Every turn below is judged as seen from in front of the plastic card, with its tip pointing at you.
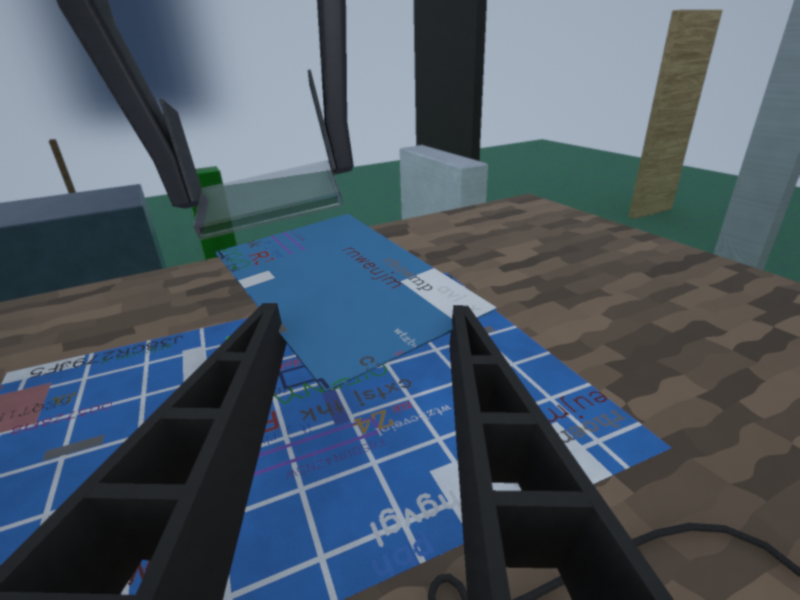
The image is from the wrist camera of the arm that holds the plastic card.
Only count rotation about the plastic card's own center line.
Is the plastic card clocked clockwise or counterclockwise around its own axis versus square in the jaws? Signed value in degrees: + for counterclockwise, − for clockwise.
-2

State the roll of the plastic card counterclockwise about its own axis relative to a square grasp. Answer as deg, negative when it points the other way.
-2
